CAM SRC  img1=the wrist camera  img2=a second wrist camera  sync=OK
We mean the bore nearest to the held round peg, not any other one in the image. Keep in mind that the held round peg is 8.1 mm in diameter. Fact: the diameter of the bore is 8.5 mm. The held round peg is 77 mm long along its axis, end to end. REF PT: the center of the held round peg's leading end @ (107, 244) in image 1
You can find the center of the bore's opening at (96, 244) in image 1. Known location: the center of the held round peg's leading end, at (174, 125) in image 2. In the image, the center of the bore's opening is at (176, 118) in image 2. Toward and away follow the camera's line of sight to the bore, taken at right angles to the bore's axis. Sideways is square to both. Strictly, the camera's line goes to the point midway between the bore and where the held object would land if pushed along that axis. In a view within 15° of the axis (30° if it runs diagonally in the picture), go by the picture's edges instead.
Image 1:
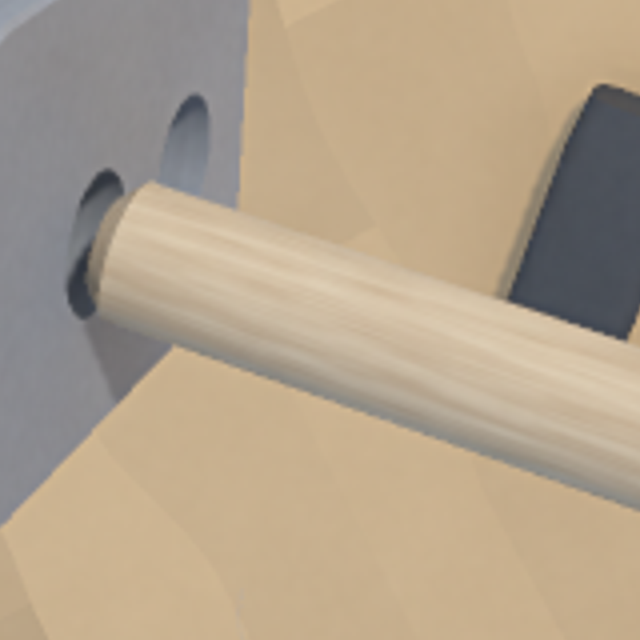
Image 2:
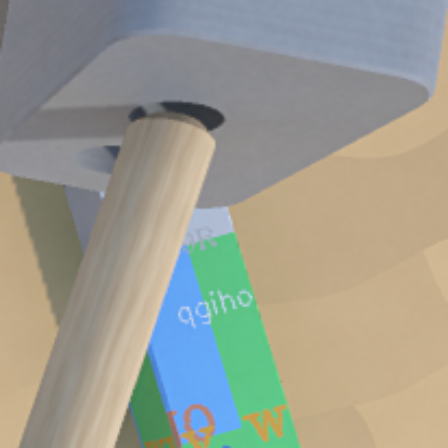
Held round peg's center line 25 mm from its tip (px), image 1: (540, 394)
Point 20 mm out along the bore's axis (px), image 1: (447, 310)
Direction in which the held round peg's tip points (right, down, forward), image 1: [-0.89, -0.34, 0.30]
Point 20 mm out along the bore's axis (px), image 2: (143, 324)
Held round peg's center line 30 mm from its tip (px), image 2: (74, 421)
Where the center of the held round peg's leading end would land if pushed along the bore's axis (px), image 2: (175, 119)
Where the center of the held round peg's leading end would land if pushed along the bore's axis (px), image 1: (97, 242)

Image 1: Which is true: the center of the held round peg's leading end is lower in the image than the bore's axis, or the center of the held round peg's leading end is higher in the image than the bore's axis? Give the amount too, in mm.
Higher, 0.1 mm

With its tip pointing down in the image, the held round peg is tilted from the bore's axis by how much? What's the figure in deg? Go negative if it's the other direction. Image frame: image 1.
-8.2

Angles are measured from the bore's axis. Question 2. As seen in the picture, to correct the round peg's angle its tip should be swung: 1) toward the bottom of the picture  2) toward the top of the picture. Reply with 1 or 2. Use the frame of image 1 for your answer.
1

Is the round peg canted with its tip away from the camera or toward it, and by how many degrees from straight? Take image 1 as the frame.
Tip toward the camera, 4.4°

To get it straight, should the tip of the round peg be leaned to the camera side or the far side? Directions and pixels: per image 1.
Lean it 4.4° to the far side.
